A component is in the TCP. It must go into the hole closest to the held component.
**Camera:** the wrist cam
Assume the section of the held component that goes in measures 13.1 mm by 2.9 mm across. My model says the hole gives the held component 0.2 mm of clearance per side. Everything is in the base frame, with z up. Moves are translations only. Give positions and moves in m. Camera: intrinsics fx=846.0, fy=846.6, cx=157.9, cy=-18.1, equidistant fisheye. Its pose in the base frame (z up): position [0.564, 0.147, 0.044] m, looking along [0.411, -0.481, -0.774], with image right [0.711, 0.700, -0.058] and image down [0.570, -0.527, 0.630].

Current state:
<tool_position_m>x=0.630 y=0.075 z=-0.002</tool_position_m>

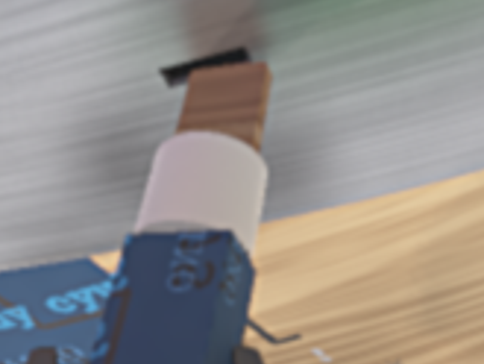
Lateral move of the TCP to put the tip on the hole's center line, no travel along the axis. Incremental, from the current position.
x=-0.003 y=-0.003 z=0.000
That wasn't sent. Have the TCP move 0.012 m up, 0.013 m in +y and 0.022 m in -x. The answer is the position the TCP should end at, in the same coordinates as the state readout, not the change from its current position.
x=0.608 y=0.088 z=0.010
